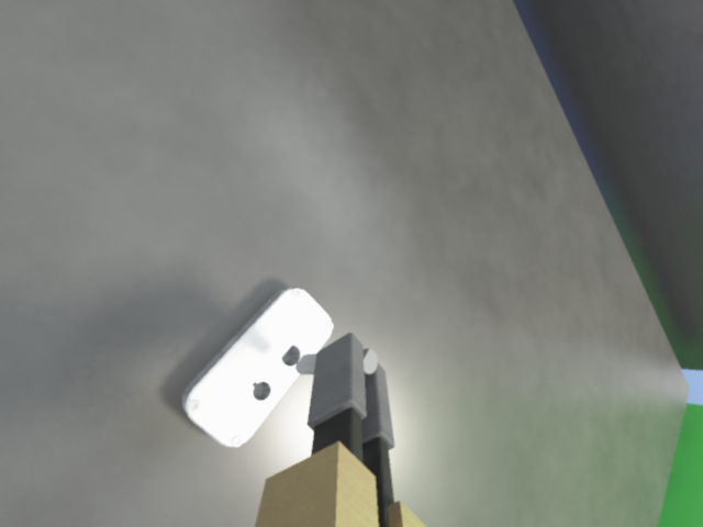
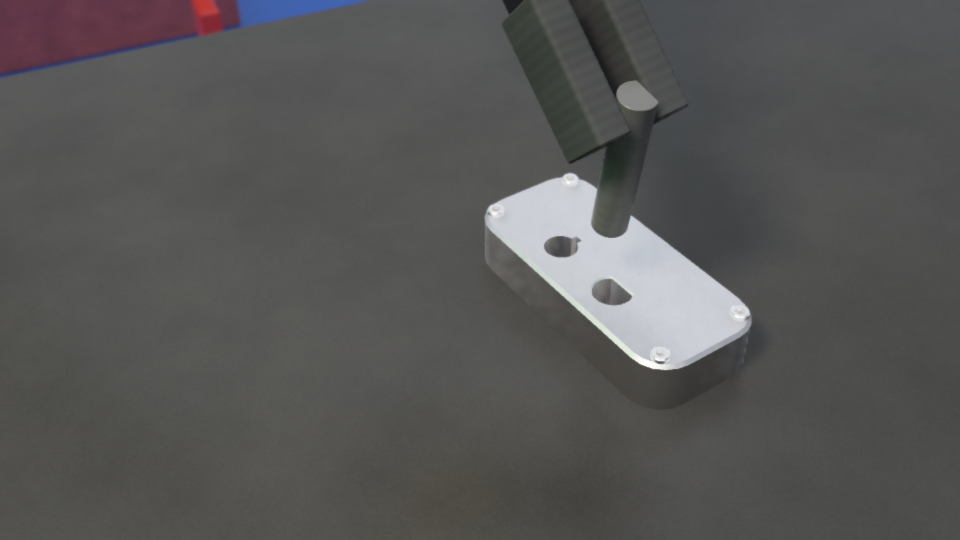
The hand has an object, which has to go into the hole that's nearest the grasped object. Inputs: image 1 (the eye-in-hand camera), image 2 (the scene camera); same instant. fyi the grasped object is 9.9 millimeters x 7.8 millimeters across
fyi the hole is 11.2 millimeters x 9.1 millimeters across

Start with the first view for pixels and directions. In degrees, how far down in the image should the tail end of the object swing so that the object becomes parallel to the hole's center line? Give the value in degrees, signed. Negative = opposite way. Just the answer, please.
9
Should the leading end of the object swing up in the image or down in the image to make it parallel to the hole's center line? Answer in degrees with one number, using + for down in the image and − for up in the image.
-9
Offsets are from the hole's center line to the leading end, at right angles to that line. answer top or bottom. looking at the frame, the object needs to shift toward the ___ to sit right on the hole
top
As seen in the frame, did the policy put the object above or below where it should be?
Below
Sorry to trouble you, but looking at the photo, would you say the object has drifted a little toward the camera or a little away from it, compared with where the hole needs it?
toward
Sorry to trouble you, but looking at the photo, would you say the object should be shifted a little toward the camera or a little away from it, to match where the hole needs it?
away
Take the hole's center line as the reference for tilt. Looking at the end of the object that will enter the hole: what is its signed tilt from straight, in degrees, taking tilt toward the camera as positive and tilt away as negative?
10°
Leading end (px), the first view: [302, 364]
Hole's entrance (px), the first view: [291, 355]
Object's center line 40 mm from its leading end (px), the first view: [359, 361]
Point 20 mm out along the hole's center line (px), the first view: [306, 358]
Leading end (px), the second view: [609, 223]
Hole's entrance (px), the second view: [612, 290]
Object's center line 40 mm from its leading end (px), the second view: [633, 114]
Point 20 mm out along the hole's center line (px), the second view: [617, 233]
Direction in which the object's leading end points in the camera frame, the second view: [-0.05, 0.59, 0.80]
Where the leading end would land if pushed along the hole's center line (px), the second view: [604, 283]
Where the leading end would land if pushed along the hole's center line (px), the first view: [286, 360]
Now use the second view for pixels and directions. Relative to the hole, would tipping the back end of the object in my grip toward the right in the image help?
No
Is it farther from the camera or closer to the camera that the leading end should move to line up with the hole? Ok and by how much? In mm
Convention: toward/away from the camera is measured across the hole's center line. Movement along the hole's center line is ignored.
Closer, 2.7 mm
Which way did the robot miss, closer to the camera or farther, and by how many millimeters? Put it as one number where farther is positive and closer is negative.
+2.7 mm
